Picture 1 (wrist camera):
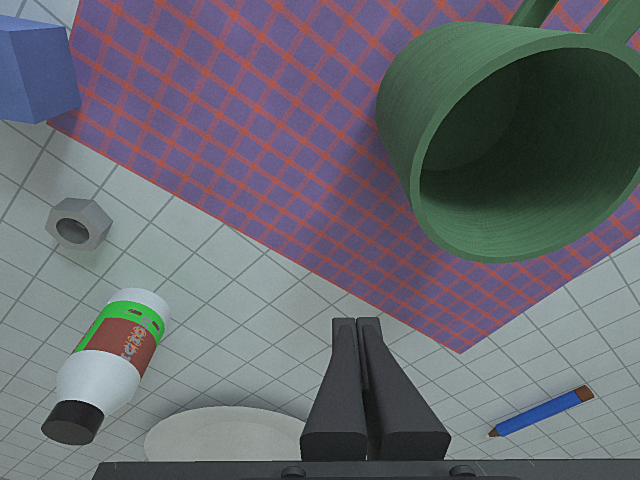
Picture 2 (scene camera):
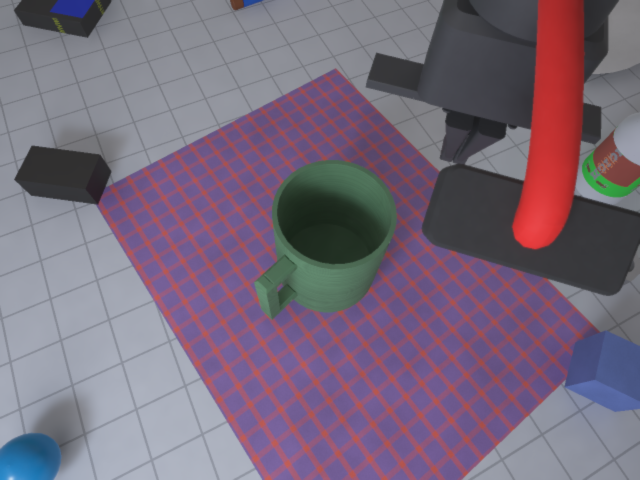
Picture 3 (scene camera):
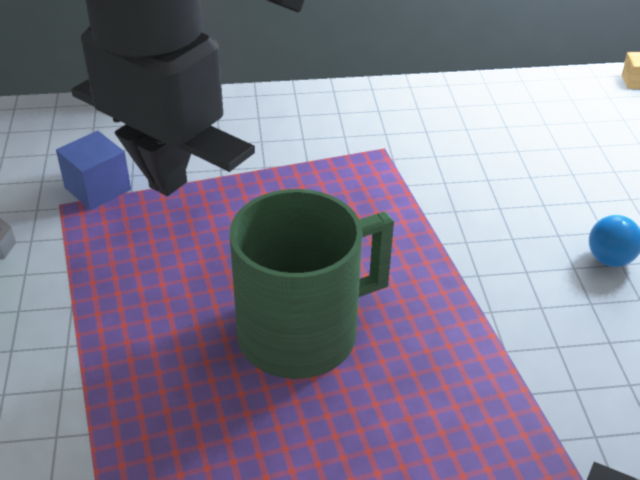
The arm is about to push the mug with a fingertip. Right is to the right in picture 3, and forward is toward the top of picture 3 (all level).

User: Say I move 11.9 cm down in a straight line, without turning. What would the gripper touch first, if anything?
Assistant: The mug
